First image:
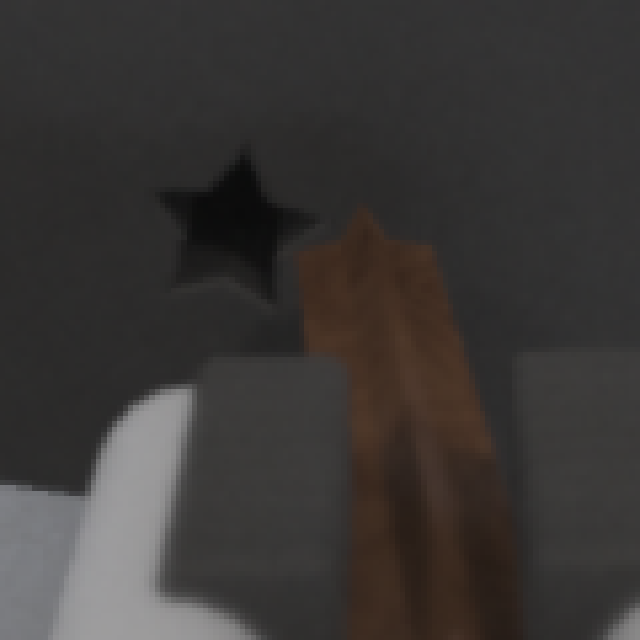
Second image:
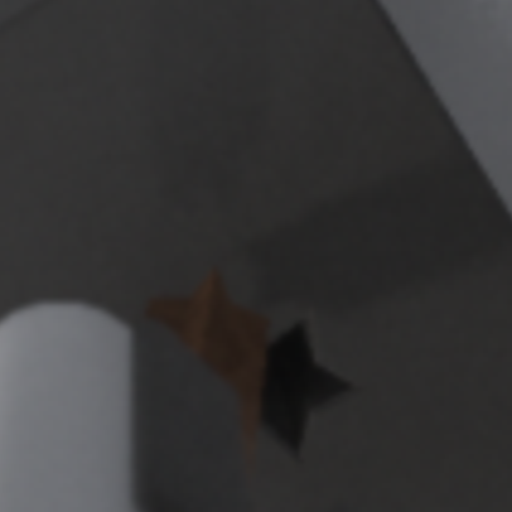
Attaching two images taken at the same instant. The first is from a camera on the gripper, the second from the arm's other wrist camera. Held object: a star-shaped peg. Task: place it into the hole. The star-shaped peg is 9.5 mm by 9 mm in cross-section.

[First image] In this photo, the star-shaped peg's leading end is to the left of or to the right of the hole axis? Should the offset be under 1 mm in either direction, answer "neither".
right
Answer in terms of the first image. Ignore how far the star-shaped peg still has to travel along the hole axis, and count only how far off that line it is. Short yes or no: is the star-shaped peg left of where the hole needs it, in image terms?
No
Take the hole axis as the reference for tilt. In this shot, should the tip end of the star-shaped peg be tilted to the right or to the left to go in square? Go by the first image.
It should be tilted to the right.
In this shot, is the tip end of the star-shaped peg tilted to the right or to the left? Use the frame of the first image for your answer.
It's tilted to the left.
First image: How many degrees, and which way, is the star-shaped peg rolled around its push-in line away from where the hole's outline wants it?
11.7° counterclockwise.
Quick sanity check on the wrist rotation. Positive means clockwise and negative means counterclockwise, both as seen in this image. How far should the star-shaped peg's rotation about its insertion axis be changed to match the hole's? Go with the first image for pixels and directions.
11.7°
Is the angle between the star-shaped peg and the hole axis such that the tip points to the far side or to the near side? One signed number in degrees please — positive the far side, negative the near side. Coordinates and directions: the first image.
6.3
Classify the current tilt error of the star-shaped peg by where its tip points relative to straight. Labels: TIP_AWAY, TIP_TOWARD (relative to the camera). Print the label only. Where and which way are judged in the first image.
TIP_AWAY
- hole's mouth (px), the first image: (232, 234)
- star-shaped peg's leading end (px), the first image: (364, 269)
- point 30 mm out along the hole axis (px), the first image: (201, 405)
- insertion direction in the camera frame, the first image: [-0.06, -0.47, 0.88]
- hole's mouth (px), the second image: (280, 386)
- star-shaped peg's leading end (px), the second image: (206, 325)
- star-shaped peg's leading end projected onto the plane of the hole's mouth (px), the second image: (202, 303)
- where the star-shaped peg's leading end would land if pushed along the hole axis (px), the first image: (366, 240)
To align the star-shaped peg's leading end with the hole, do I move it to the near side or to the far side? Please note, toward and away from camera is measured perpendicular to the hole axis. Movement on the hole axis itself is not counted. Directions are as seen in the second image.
far side
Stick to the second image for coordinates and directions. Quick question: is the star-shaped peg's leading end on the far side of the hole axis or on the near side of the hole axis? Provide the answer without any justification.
near side
